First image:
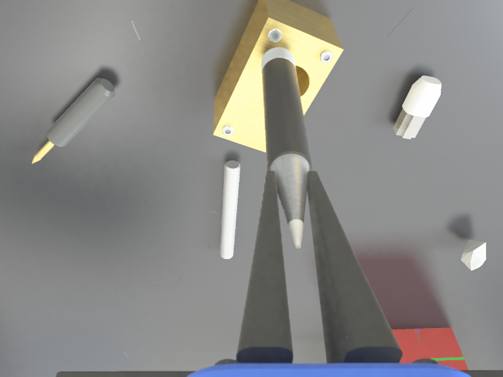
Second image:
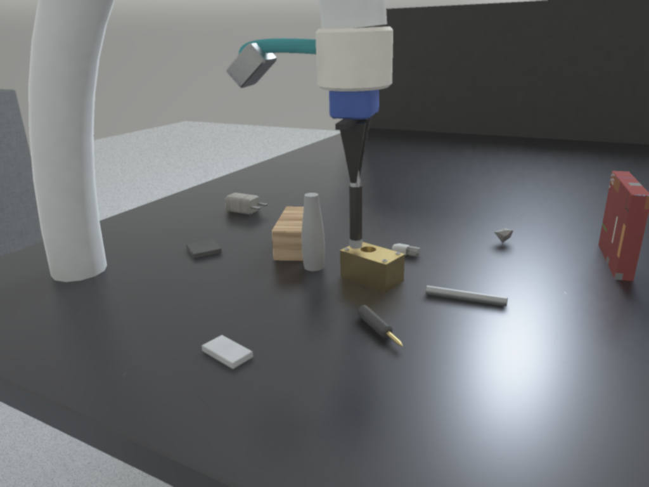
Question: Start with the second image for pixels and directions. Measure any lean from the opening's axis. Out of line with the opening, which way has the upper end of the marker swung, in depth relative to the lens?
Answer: Toward the lens

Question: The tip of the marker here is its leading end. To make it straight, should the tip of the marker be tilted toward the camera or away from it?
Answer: The tip should be tilted 2° toward the camera.

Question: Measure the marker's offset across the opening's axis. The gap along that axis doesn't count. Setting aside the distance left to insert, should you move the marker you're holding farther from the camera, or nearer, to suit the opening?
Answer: Farther

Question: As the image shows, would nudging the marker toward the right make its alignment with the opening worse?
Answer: No

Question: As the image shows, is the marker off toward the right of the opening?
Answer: No

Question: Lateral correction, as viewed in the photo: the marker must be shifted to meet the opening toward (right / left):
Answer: Right
